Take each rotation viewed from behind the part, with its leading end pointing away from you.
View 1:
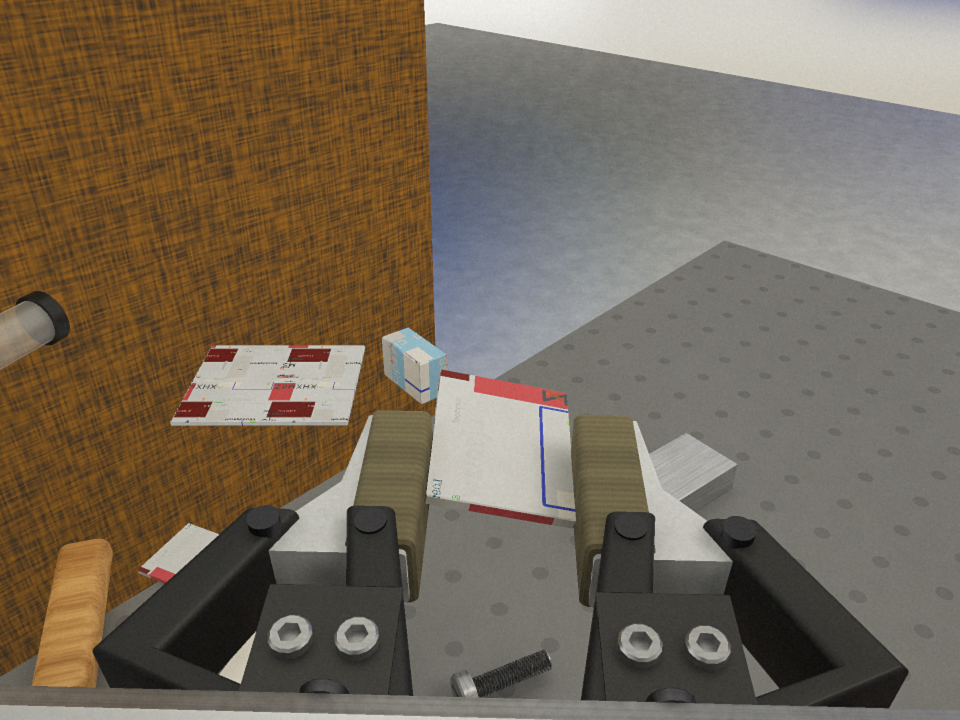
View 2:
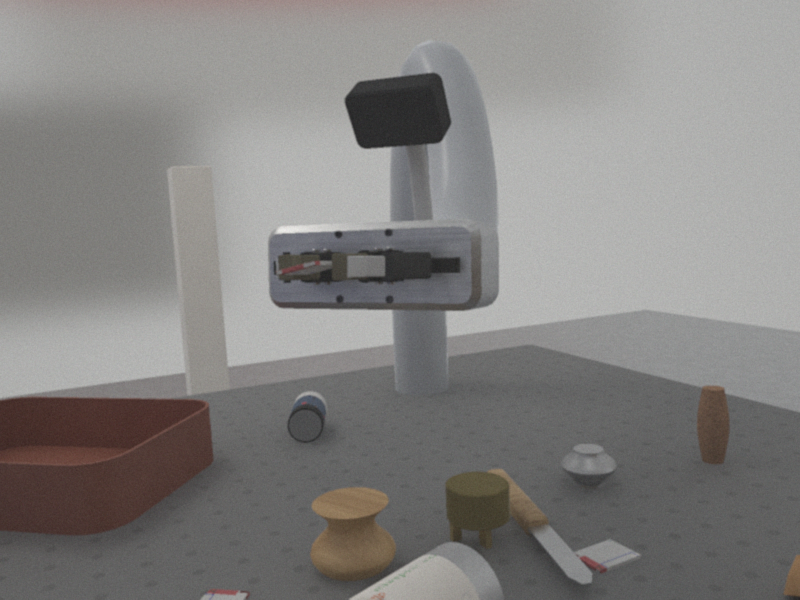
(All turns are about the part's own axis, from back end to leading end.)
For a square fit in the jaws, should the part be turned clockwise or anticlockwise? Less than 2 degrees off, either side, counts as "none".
Anticlockwise
